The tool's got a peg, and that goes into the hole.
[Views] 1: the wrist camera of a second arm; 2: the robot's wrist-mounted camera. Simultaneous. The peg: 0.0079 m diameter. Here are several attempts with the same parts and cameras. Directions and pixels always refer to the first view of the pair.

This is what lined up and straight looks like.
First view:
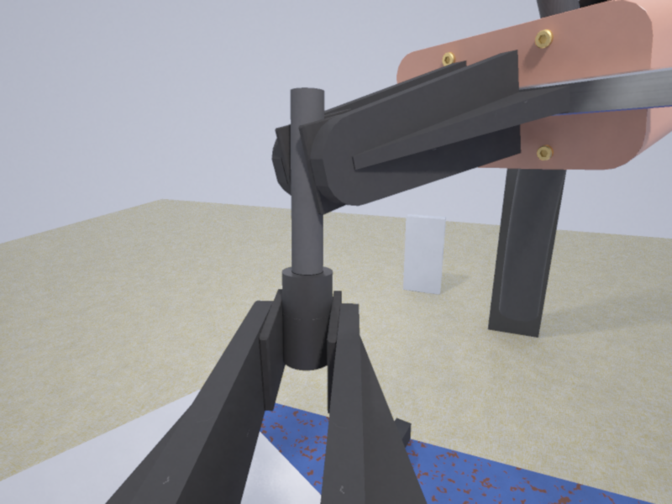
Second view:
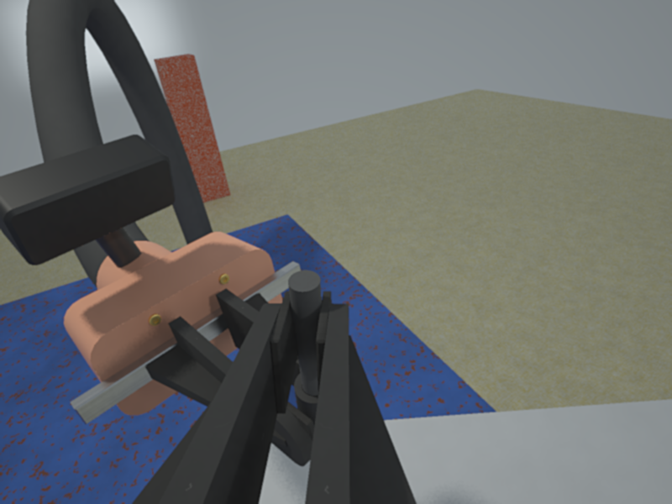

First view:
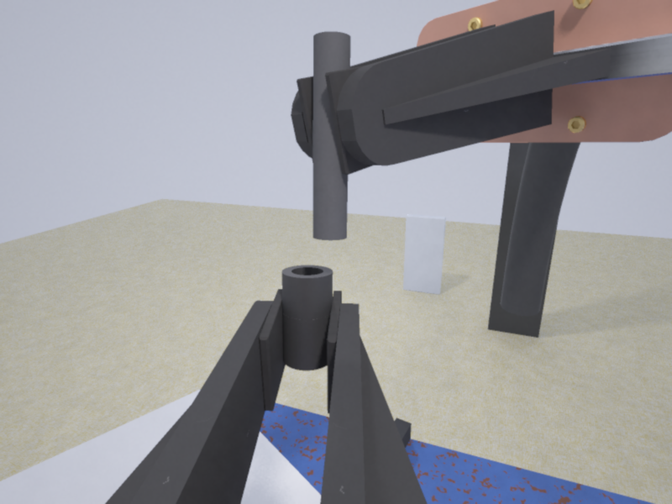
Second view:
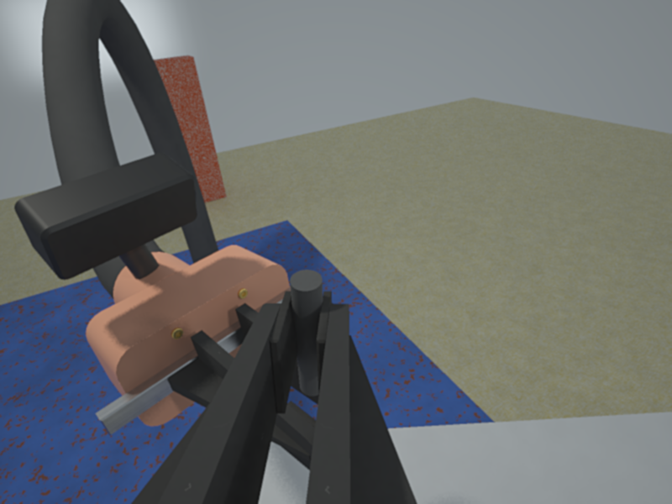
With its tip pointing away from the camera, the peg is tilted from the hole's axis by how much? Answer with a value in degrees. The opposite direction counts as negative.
0
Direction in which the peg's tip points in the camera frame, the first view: [-0.01, 0.98, 0.21]

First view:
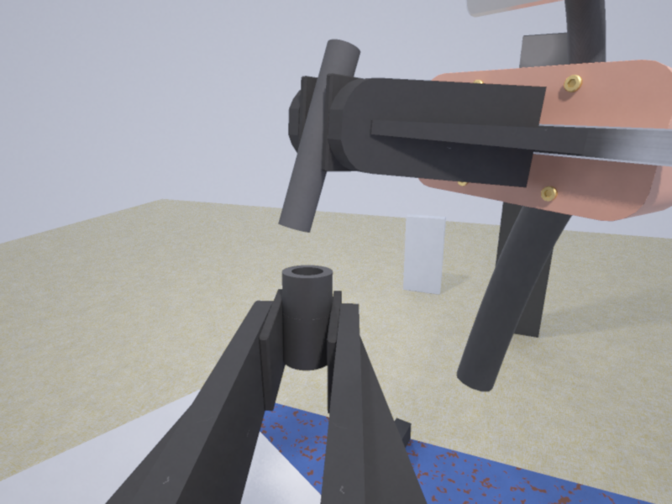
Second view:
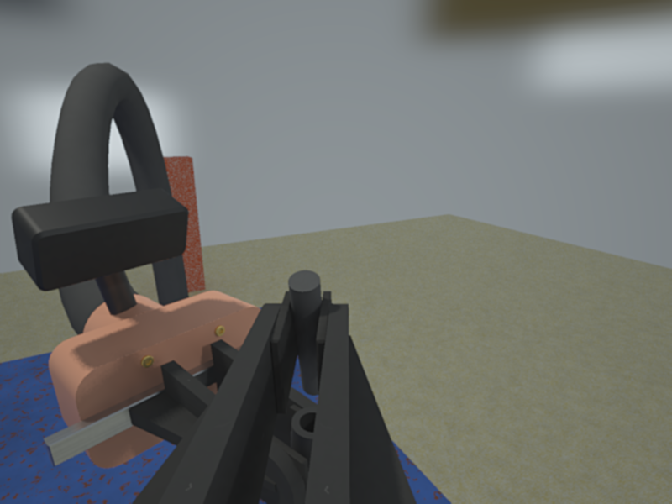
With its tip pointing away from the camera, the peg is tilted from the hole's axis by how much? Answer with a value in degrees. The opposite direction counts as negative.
-4
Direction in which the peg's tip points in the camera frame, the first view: [-0.28, 0.95, 0.12]

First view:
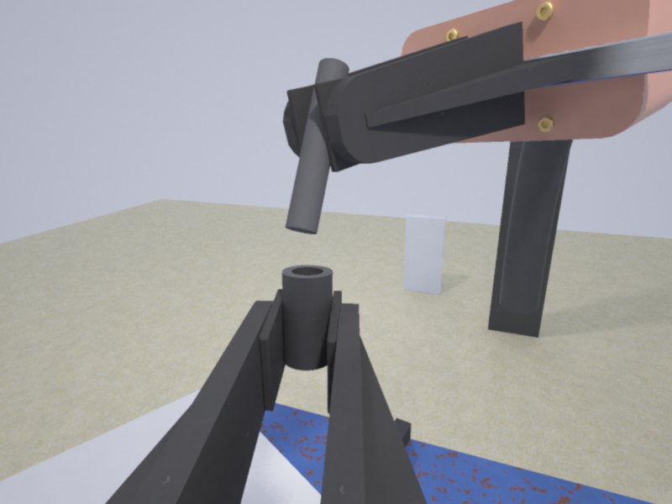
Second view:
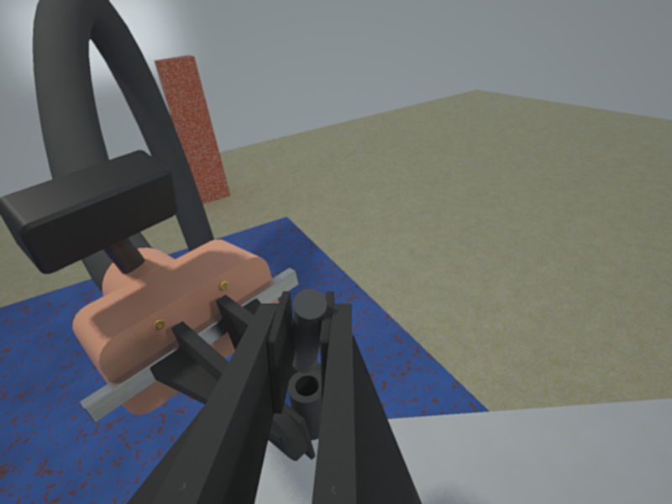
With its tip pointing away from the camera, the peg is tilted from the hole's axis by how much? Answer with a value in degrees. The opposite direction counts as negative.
-17
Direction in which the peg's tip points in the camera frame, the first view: [-0.19, 0.98, -0.10]

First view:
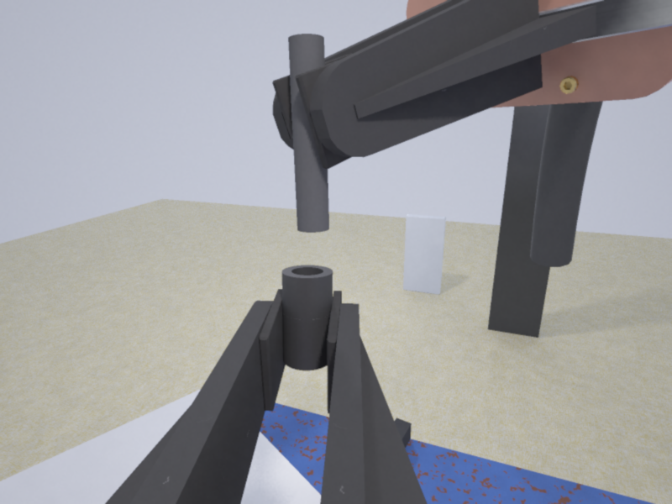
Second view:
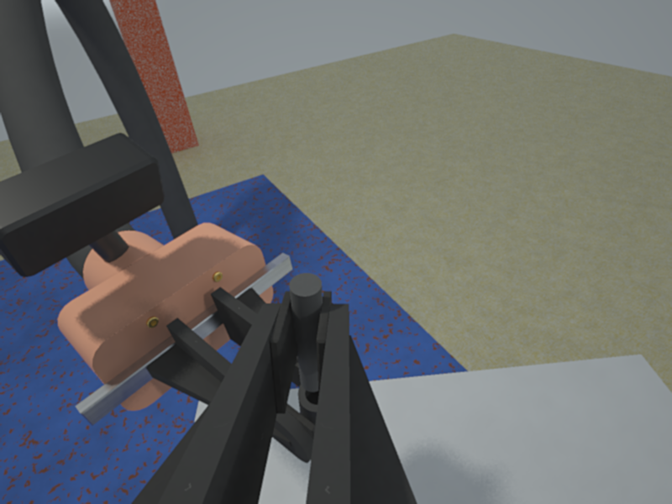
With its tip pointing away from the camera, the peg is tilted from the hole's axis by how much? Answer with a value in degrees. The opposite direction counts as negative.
3
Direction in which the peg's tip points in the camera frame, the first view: [0.02, 0.97, 0.26]
